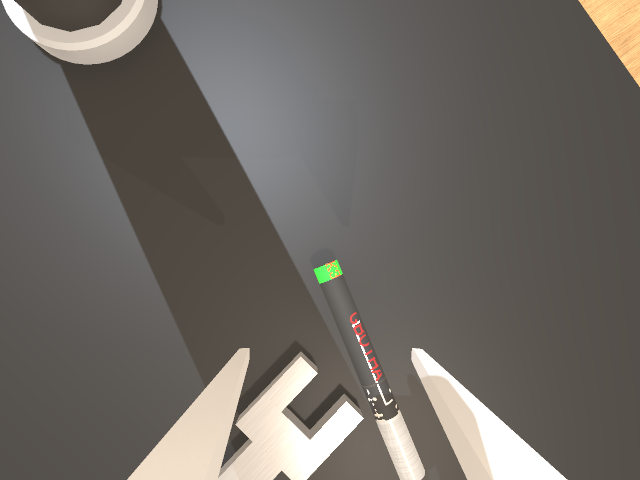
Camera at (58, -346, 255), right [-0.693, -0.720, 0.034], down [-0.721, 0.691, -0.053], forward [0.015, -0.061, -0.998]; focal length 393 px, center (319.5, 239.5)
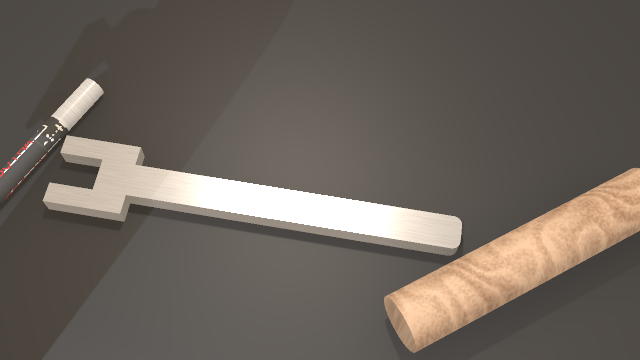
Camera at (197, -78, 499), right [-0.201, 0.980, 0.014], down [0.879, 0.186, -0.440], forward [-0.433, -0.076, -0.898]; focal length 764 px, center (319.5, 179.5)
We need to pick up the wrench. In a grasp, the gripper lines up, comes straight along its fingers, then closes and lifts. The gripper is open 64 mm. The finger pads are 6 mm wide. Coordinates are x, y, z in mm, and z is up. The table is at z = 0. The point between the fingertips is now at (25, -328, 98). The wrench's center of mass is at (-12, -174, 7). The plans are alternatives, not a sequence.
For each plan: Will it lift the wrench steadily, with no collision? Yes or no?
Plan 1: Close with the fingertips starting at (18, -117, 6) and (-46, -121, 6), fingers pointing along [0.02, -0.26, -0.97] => No
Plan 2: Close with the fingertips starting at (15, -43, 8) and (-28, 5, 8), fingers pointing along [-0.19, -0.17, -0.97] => No
